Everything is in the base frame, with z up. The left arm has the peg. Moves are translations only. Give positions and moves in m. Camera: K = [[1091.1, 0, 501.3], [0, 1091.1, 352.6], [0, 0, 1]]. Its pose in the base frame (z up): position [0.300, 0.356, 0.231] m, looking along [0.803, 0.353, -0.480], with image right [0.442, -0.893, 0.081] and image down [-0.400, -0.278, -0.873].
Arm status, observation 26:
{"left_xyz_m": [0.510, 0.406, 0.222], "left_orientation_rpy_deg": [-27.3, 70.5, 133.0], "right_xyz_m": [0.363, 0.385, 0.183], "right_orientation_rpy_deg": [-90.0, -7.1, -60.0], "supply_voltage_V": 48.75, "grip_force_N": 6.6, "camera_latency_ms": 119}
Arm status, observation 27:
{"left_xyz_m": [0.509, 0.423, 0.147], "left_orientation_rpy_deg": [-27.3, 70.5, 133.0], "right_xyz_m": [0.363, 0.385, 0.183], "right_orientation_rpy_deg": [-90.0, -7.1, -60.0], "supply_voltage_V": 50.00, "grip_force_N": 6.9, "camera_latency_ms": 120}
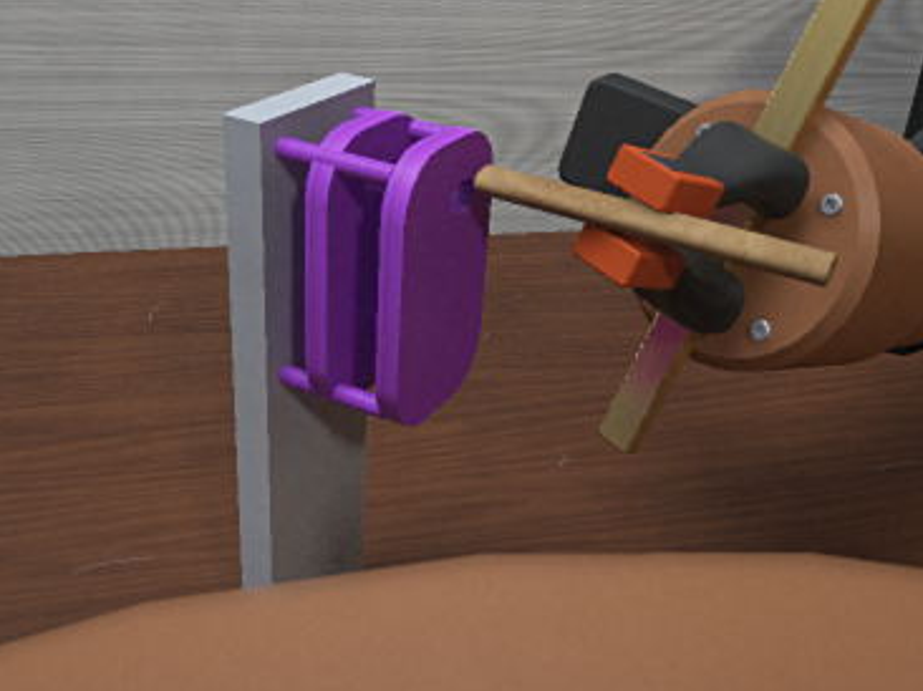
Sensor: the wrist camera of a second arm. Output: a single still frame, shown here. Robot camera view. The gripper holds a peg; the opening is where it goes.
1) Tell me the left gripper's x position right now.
0.509
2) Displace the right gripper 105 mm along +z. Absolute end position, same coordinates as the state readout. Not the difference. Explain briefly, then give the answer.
Now at [0.363, 0.385, 0.183]
Move by [0.000, 0.000, 0.105]
x: 0.363 + 0.000 = 0.363
y: 0.385 + 0.000 = 0.385
z: 0.183 + 0.105 = 0.288
So: [0.363, 0.385, 0.288]
